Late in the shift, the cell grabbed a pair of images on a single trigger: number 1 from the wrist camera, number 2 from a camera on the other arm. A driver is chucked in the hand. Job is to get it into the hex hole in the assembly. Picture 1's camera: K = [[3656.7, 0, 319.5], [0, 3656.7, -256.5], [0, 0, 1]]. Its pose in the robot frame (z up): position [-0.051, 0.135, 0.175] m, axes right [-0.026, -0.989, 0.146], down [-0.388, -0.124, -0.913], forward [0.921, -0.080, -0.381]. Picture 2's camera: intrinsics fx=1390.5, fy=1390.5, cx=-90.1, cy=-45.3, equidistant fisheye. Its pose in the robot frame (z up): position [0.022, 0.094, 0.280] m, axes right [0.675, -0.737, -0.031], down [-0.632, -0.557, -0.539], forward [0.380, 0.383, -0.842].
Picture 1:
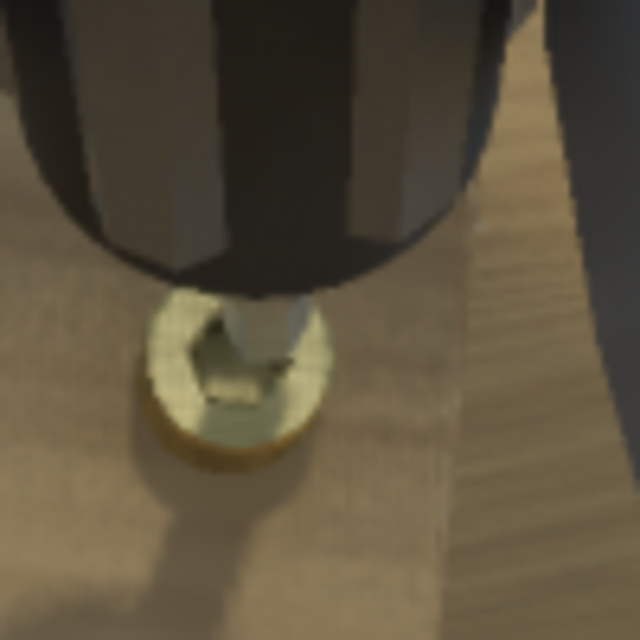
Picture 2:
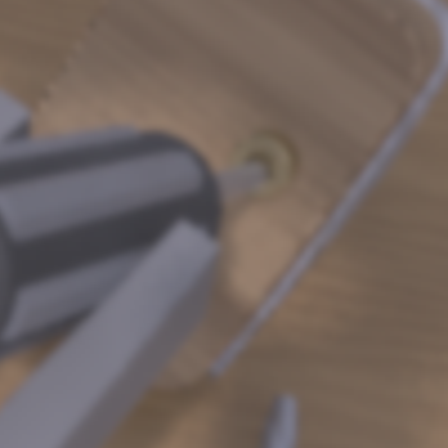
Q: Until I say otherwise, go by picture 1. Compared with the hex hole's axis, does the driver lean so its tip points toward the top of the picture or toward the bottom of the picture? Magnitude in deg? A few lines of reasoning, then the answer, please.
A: Tip at [266, 326]
30 mm back along its center line: [260, 153]
If it were straight, that would be at [322, 200]
The difference has a component of 46.6 px toward the top of the picture
At about 20.33 px/mm, that's 46.6 / 20.33 = 2.3 mm
Its tail end leans asin(2.3 / 30) = 4° that way, so its tip points toward the bottom of the picture
=> Down, 4°

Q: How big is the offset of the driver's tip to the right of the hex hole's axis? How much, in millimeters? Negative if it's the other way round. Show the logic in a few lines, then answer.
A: Tip at [266, 326], hex hole at [239, 357]
Gap along the axis ≈ 5.8 mm
Pushed straight in, it lands at [256, 347]
Its miss has a component of 17.4 px to the right
Scale that way ≈ 17.47 px/mm
Offset = 17.4 / 17.47 = 1.0 mm
=> +1.0

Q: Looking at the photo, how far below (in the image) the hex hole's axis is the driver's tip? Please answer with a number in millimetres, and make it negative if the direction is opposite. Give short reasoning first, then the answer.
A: Tip at [266, 326], hex hole at [239, 357]
Gap along the axis ≈ 5.8 mm
Pushed straight in, it lands at [256, 347]
Its miss has a component of 10.1 px toward the top of the picture
Scale that way ≈ 17.43 px/mm
Offset = 10.1 / 17.43 = 0.6 mm
=> -0.6

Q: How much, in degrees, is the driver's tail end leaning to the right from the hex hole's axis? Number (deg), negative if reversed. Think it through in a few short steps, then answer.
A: Tip at [266, 326]
30 mm back along its center line: [260, 153]
If it were straight, that would be at [322, 200]
The difference has a component of 62.0 px to the left
At about 20.71 px/mm, that's 62.0 / 20.71 = 3.0 mm
Its tail end leans asin(3.0 / 30) = 6° that way, so its tip points to the right
=> -6
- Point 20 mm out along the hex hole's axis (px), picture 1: [271, 282]
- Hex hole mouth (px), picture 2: [258, 168]
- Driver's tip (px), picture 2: [255, 175]
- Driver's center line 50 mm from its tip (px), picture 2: [128, 213]
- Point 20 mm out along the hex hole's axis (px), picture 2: [221, 195]
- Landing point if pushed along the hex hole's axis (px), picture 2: [265, 168]
